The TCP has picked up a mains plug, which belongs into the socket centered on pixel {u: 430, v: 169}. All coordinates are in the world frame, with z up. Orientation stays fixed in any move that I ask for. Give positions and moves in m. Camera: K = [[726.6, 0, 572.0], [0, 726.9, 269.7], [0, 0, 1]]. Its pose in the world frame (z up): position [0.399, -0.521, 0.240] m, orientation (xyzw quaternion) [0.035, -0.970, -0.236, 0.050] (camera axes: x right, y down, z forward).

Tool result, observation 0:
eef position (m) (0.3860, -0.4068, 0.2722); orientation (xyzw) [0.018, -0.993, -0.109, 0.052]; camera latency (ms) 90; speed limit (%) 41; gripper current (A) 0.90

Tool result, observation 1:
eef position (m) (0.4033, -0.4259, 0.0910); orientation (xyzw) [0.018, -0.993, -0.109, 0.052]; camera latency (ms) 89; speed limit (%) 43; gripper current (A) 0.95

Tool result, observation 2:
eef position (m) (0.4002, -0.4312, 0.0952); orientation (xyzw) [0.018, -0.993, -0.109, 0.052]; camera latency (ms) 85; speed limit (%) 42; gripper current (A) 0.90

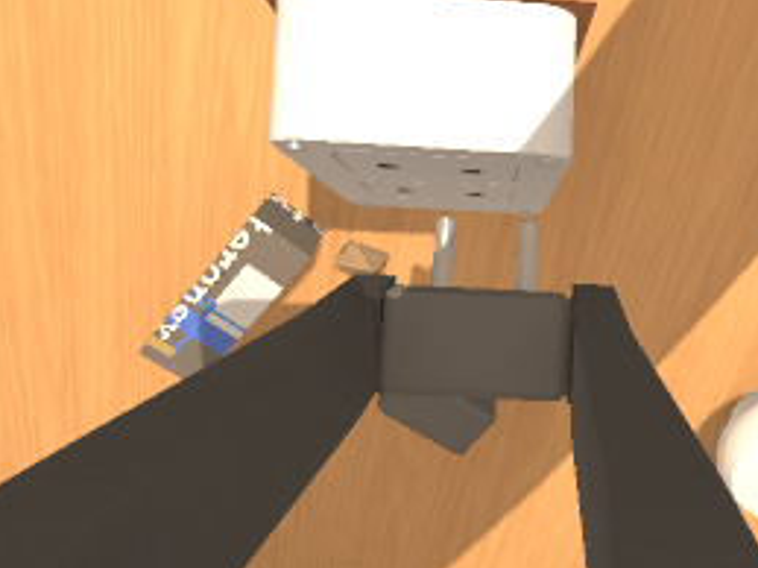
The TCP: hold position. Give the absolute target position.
(0.4002, -0.4312, 0.0952)

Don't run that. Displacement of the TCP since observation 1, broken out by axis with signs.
(-0.0031, -0.0053, 0.0042)
